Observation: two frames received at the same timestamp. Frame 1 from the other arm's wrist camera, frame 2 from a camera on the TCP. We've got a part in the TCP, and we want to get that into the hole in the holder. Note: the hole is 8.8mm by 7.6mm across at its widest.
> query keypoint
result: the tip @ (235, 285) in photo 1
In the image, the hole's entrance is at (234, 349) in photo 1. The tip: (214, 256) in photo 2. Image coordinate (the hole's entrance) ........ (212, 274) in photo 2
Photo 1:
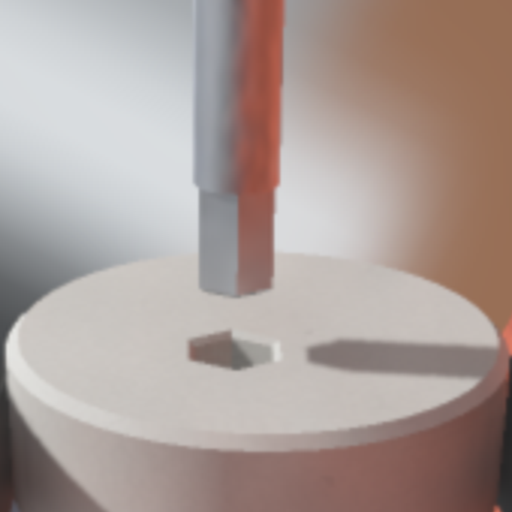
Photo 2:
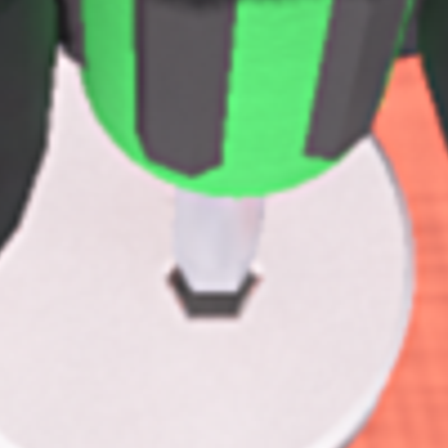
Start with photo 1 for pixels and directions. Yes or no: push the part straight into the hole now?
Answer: Yes. It's lined up and straight, so slide it straight in.
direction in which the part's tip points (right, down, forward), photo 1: [0.00, 0.91, 0.41]
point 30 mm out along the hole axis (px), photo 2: (221, 180)
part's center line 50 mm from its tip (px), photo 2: (232, 72)
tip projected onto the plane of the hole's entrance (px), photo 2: (212, 274)
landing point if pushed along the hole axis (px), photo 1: (234, 349)
